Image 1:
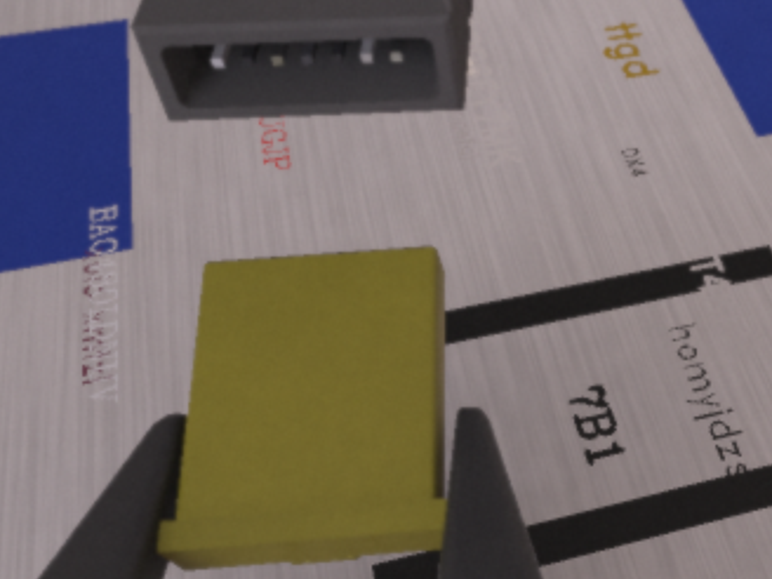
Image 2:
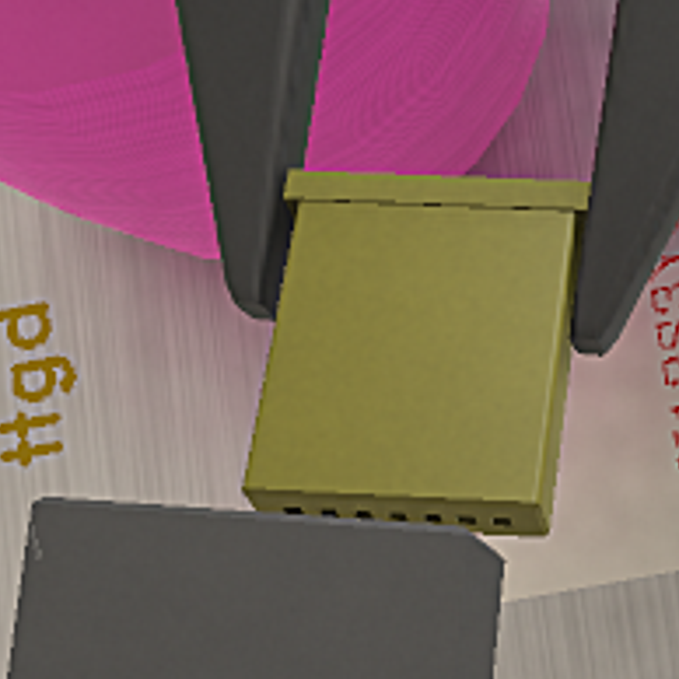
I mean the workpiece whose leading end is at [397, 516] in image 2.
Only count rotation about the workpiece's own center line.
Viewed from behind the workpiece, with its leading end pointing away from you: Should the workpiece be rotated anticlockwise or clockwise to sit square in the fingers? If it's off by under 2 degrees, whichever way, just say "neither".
neither
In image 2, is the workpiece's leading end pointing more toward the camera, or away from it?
Toward
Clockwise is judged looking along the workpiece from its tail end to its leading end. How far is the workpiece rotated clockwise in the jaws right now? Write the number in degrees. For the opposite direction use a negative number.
+0.8
